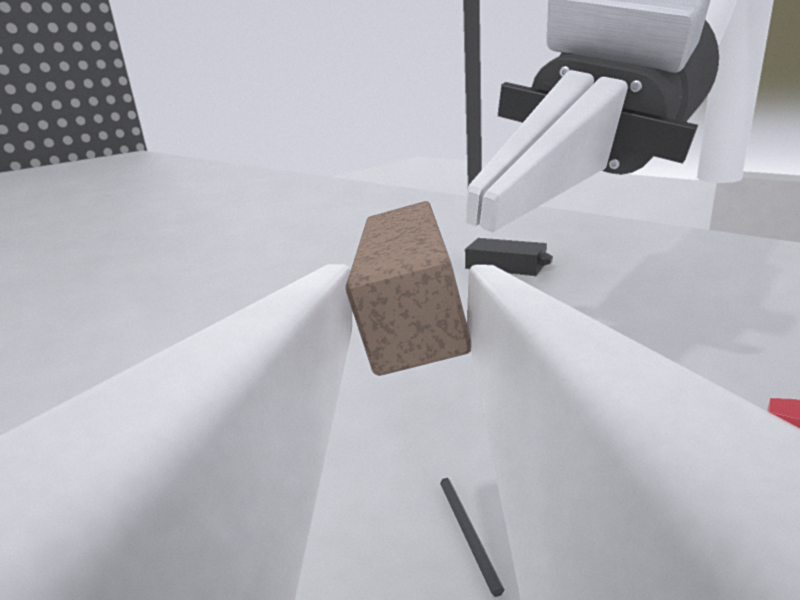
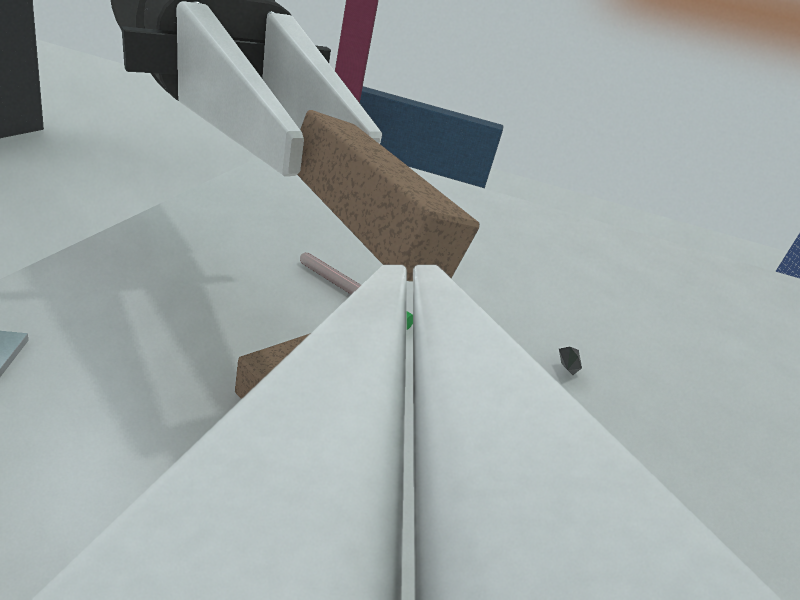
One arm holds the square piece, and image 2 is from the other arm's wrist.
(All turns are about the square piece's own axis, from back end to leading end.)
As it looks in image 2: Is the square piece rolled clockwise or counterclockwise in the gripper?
Clockwise
